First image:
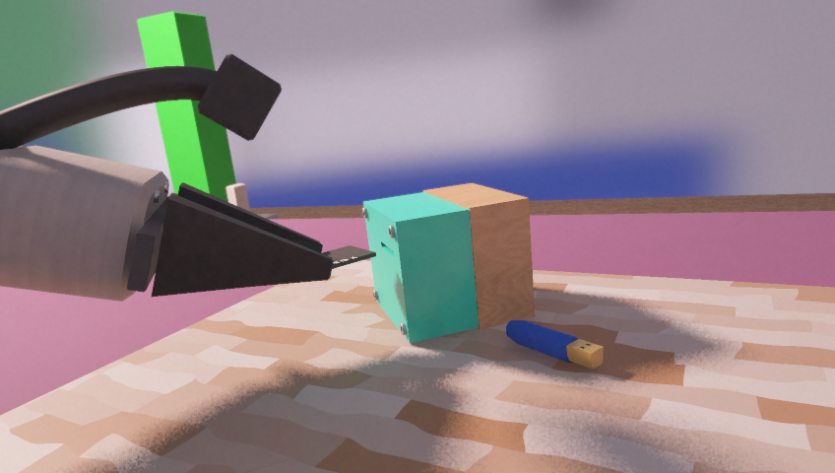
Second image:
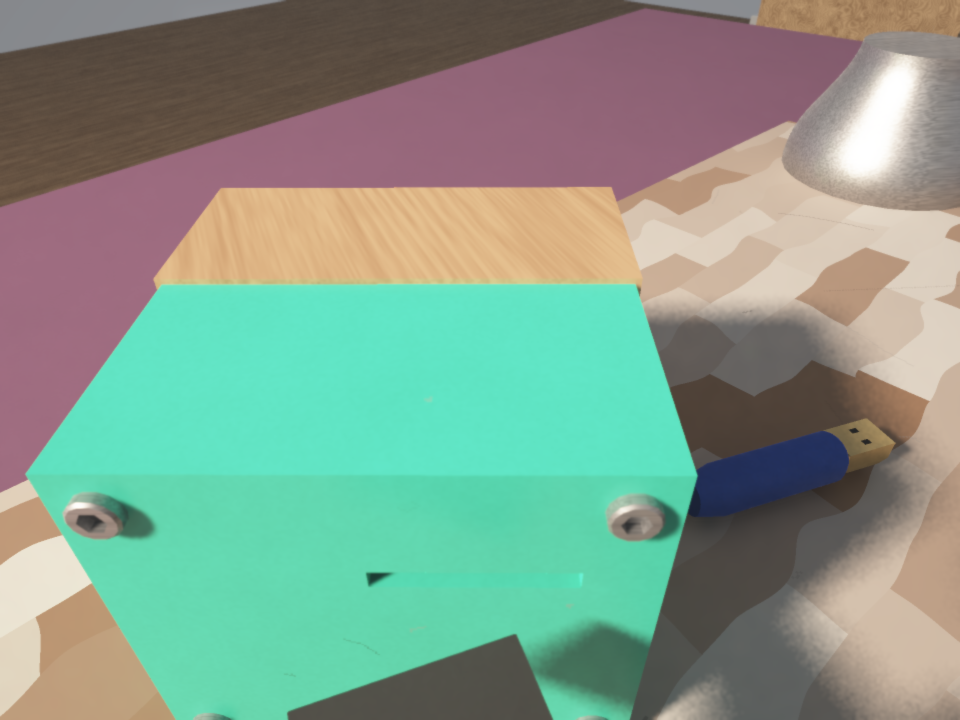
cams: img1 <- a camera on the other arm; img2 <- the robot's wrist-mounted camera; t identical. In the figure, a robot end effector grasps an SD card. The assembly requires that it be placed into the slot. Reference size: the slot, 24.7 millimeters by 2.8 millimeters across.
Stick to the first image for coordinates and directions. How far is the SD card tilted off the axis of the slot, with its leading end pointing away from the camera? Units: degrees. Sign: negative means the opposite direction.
20
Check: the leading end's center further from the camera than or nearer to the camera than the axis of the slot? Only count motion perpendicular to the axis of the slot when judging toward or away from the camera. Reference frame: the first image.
Further
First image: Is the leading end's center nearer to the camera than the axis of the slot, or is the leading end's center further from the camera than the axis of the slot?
Further
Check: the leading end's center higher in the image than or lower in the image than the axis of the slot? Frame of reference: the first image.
Higher
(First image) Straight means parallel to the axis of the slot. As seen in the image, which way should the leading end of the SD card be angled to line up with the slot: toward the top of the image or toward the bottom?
bottom
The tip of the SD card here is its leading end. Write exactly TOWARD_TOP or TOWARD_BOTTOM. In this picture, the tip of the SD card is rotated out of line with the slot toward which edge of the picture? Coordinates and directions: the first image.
TOWARD_TOP
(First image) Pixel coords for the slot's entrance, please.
(387, 249)
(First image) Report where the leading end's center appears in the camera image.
(362, 250)
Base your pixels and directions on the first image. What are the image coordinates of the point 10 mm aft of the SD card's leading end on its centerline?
(345, 255)
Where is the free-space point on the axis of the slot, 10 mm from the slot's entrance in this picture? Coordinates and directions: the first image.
(367, 252)
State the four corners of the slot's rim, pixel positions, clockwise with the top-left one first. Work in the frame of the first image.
(380, 241), (393, 251), (394, 257), (381, 246)
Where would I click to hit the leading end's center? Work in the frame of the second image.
(407, 674)
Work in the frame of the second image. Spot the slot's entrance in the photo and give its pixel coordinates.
(474, 580)
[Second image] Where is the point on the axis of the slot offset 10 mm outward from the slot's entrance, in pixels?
(472, 664)
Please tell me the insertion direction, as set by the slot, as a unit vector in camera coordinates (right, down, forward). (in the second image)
[0.01, -0.62, 0.79]
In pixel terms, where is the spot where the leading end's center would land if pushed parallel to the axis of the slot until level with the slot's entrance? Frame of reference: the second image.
(416, 581)
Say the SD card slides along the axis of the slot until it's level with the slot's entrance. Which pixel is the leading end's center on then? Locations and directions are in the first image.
(384, 246)
